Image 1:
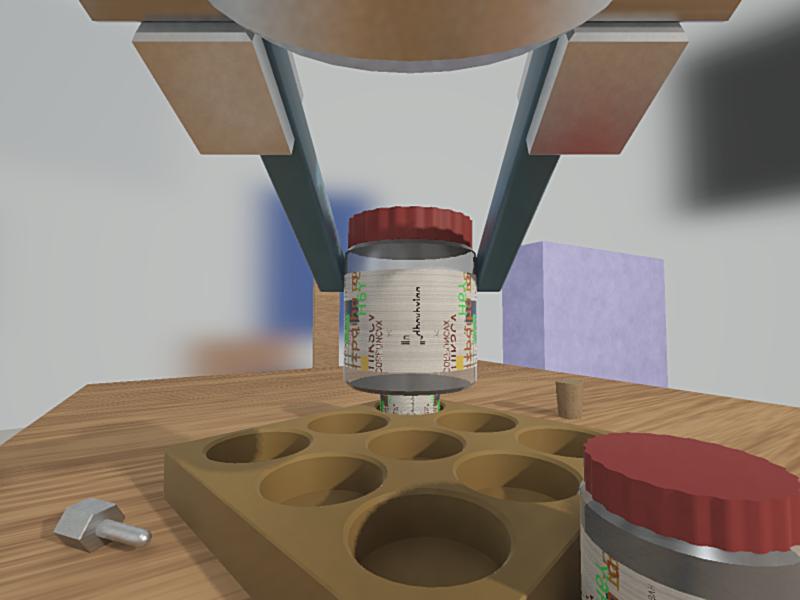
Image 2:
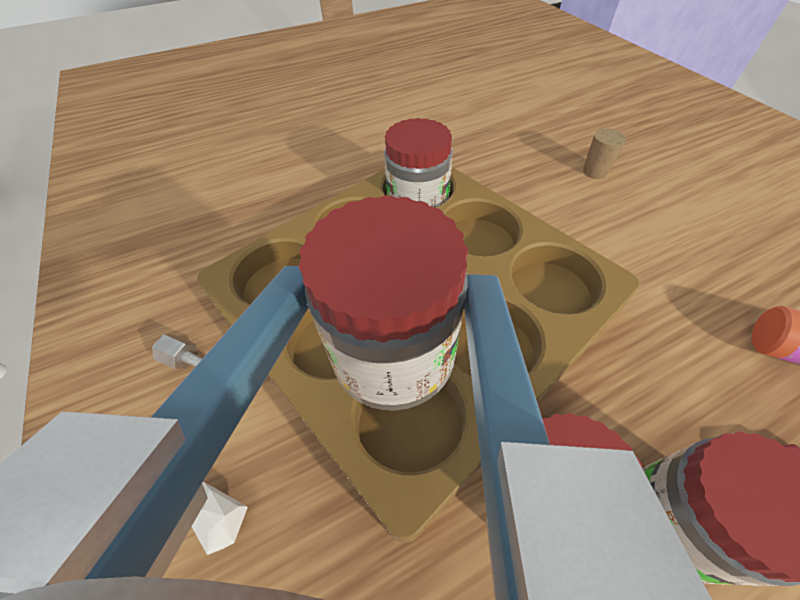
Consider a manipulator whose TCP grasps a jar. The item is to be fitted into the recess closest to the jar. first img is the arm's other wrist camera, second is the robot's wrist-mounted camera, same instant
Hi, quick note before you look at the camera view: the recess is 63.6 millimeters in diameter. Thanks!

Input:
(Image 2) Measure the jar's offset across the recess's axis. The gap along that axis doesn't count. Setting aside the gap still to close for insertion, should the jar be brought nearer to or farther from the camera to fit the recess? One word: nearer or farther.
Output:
nearer

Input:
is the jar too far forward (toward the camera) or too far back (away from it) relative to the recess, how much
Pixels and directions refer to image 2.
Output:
too far back, 8.5 mm

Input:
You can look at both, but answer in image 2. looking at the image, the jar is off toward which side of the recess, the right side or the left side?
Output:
the left side

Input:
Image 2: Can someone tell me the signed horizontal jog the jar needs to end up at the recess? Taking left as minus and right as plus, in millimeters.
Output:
+6.2 mm

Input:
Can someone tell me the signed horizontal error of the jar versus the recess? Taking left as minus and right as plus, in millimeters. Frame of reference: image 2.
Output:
-6.2 mm
